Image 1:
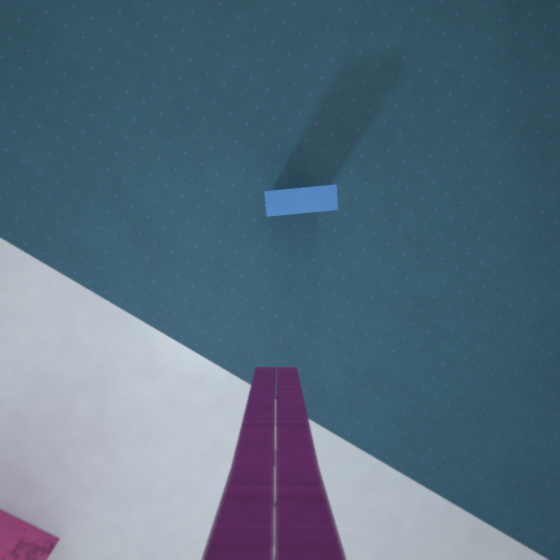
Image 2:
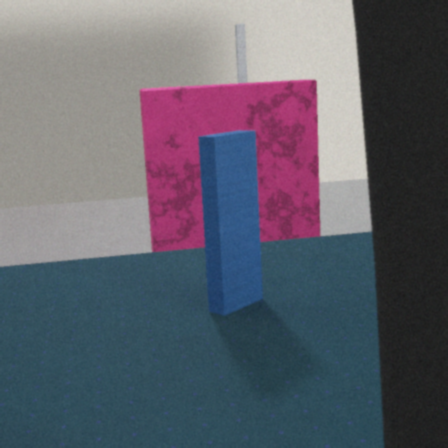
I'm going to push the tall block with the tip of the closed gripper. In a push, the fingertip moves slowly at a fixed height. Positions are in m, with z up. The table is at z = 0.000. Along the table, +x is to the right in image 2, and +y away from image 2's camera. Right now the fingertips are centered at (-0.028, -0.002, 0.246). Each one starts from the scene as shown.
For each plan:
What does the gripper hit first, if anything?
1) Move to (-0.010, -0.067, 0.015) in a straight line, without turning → The tall block
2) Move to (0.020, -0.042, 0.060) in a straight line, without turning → The tall block
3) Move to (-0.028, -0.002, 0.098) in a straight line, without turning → Nothing
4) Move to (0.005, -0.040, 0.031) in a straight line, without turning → The tall block
